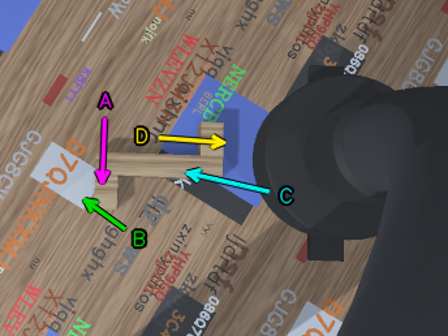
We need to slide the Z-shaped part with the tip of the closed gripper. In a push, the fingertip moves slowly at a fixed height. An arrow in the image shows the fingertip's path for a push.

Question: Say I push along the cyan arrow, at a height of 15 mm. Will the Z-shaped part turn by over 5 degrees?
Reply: No.

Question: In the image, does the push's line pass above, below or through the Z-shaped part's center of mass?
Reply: Through it

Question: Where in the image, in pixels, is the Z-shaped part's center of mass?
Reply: (158, 166)

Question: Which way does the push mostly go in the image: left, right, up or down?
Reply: left

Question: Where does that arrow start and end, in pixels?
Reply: From (267, 191) to (188, 173)
